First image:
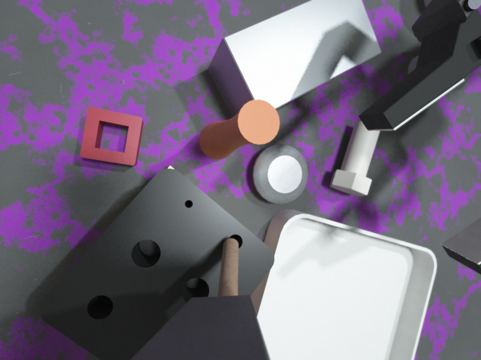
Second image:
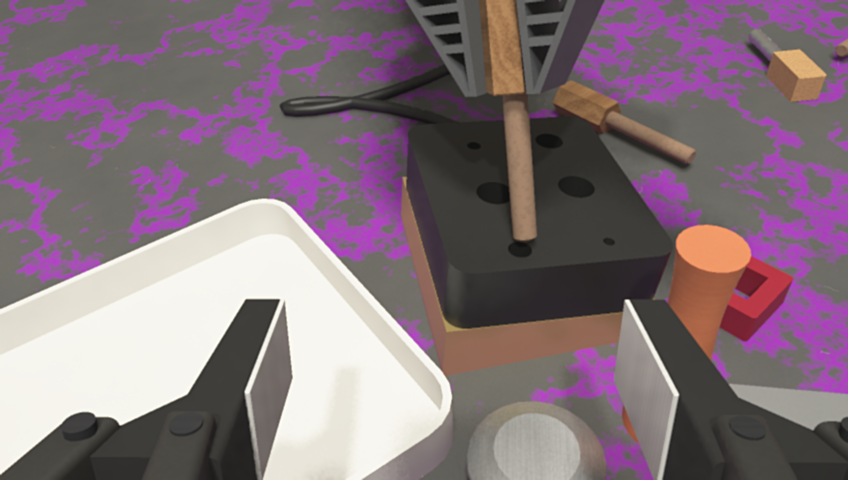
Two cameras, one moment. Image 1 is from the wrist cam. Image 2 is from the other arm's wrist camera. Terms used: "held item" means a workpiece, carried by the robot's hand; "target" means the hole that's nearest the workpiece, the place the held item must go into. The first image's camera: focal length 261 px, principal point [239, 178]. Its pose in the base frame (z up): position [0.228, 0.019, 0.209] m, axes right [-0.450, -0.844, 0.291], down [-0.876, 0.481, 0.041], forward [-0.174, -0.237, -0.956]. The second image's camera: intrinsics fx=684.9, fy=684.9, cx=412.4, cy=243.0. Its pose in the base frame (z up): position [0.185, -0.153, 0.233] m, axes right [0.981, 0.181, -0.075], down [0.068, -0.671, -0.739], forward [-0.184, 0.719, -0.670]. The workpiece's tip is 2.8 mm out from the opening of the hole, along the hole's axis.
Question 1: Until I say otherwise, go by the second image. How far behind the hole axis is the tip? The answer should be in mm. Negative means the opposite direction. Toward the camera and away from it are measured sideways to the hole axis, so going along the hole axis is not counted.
2.4
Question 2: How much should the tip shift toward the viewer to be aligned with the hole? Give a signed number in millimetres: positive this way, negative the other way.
2.4
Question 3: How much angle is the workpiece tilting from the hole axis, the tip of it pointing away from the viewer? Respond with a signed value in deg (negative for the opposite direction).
-20.3
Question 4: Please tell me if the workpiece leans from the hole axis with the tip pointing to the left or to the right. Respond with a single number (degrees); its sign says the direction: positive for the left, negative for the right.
-14.1
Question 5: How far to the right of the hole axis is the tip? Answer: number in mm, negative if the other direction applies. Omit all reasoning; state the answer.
0.9
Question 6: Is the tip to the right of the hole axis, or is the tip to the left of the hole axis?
Right
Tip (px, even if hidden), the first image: [231, 243]
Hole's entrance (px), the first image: [235, 242]
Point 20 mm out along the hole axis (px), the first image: [244, 251]
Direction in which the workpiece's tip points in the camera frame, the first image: [0.01, -0.33, 0.94]
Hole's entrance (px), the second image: [519, 249]
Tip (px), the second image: [525, 238]
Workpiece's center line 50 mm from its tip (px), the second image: [513, 75]
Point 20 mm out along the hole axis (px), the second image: [529, 198]
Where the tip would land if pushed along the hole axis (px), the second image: [523, 245]
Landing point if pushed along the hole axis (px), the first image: [230, 242]
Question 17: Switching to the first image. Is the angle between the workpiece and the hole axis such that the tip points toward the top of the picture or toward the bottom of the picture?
Up
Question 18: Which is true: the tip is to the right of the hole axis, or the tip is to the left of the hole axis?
Left
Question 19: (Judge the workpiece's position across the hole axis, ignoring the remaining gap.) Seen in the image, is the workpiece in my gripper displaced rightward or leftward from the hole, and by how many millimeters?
Leftward, 2.6 mm
